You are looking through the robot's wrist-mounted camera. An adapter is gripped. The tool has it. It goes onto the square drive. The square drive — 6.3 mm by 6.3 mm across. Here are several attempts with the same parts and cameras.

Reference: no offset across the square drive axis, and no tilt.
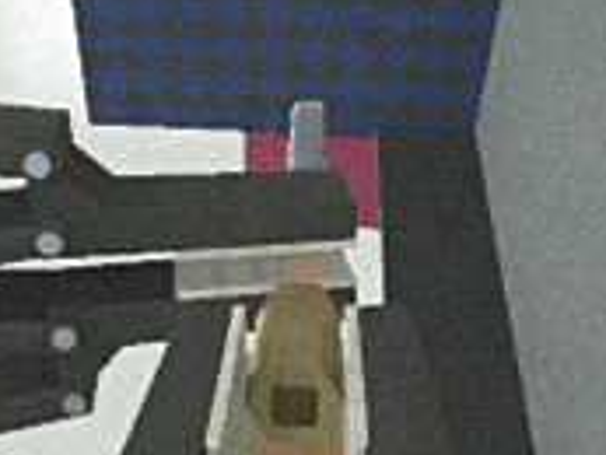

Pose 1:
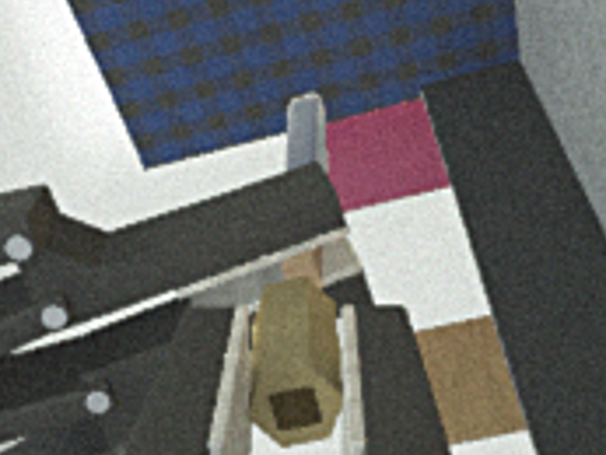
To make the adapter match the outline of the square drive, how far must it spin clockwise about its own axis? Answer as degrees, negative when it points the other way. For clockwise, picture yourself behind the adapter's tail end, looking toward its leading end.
-4
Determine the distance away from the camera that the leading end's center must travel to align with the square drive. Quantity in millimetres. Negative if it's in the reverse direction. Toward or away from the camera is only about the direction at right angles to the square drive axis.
0.6
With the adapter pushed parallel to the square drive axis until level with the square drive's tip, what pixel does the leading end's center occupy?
[295, 274]

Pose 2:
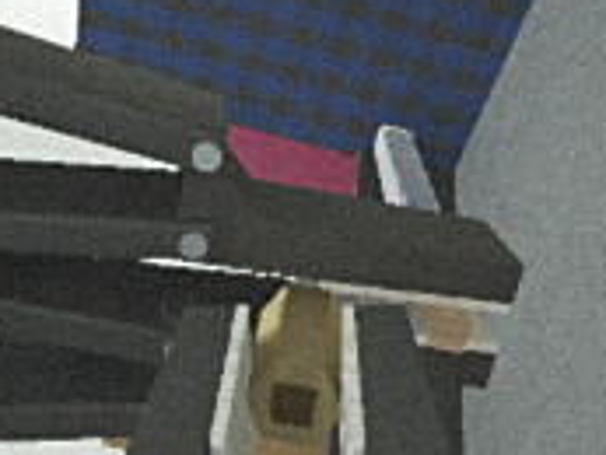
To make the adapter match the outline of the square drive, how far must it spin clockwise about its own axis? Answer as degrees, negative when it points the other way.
3
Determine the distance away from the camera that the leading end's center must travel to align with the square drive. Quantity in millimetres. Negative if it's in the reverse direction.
7.3
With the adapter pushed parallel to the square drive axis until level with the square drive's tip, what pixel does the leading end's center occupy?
[304, 315]

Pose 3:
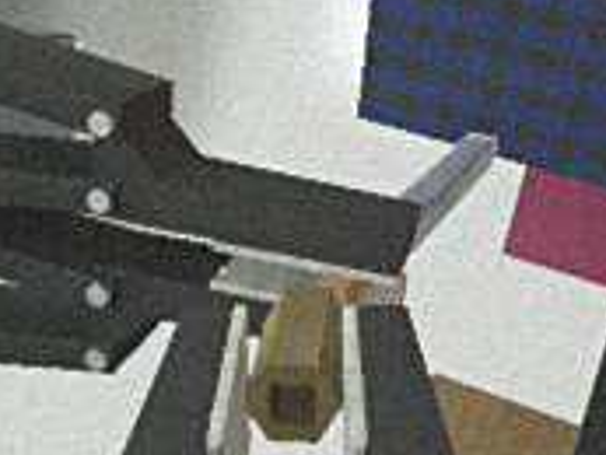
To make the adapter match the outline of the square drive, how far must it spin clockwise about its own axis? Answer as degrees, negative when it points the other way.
8
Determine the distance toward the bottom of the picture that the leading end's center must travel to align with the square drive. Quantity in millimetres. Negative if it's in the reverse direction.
0.0
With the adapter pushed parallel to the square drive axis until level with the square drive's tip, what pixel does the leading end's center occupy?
[328, 299]

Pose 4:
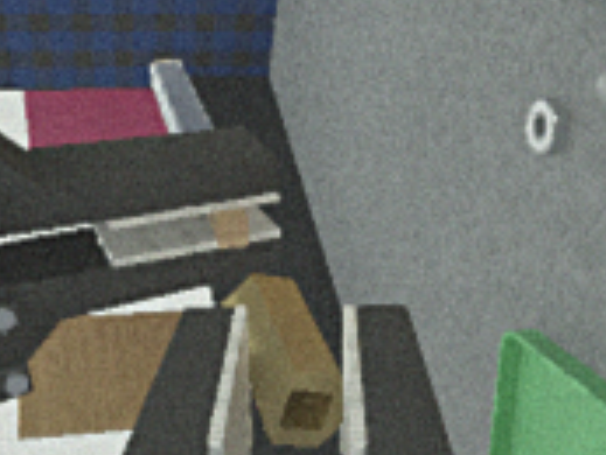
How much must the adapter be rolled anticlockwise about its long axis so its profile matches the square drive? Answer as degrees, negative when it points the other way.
17
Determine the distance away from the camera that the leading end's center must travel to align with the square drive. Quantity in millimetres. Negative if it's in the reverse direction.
-1.7
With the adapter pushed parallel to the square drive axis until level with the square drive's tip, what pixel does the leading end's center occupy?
[234, 240]

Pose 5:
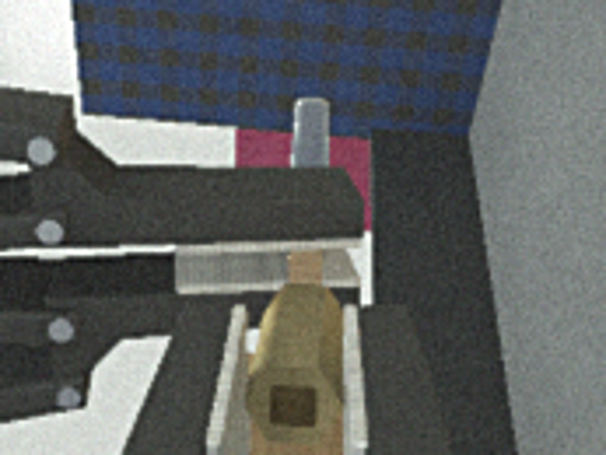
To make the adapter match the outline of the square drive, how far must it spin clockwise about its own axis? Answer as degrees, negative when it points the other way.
2
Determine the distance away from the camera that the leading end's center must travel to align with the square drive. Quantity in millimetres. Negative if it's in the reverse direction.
-1.6
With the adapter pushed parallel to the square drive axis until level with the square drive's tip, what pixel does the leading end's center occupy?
[306, 282]

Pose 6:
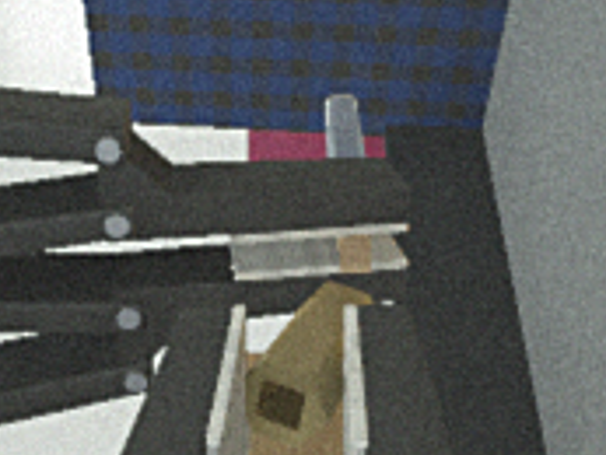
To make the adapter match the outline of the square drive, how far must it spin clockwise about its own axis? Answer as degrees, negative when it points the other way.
-12
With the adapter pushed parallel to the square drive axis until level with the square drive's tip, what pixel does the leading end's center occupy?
[338, 257]

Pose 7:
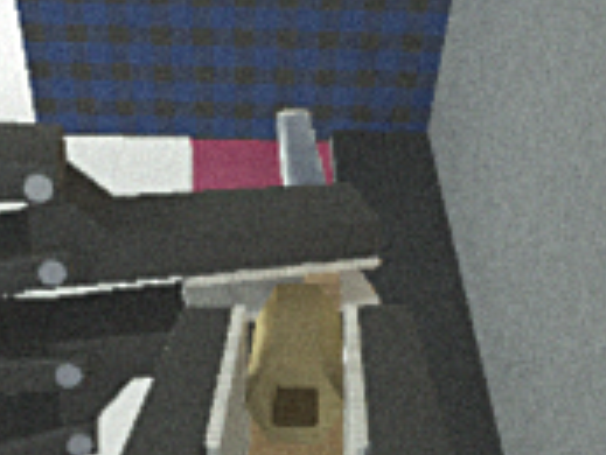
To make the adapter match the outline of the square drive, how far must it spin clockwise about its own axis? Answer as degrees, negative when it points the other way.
0
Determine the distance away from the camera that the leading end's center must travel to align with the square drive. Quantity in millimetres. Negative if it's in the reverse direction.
0.0
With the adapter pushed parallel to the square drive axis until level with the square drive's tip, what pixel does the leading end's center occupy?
[297, 302]
